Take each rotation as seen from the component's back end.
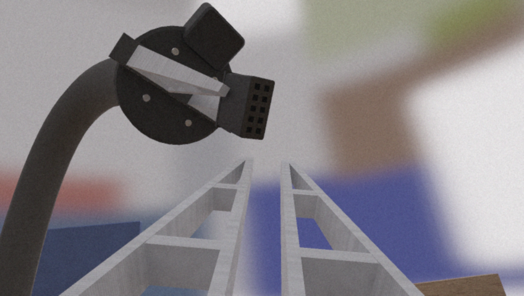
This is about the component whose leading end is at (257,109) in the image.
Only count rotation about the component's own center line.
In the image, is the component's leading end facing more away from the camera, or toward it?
Toward
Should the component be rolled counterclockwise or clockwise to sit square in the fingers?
Counterclockwise
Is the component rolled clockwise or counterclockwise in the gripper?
Clockwise
